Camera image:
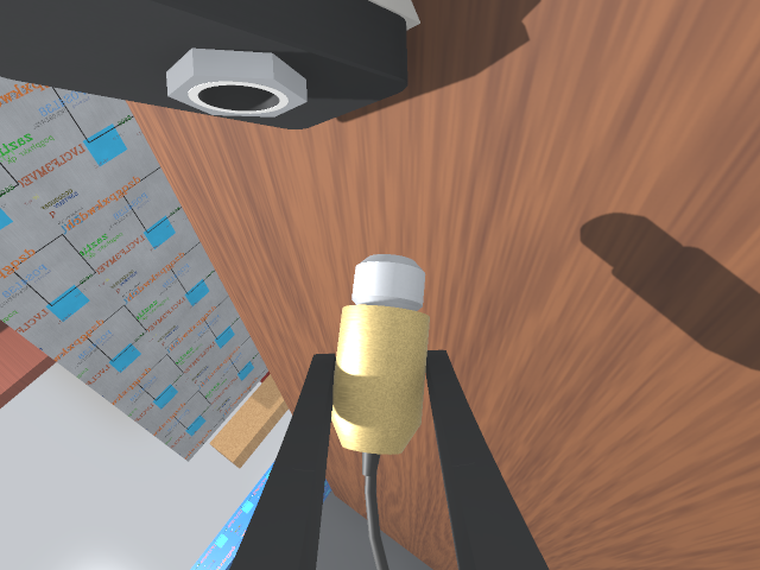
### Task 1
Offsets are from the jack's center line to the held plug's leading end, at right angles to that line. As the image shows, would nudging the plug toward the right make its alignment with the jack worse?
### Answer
Yes
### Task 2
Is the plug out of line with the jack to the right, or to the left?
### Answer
right
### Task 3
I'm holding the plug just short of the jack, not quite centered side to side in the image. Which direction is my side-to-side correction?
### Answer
Leftward.
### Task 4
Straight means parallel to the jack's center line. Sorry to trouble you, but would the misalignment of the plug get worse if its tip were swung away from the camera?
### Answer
Yes
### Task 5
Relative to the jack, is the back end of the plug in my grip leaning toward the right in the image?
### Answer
No
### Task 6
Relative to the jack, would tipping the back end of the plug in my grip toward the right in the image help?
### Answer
Yes
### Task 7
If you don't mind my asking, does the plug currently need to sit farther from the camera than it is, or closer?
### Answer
closer
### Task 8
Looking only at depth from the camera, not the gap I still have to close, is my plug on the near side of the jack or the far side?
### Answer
It's on the far side.
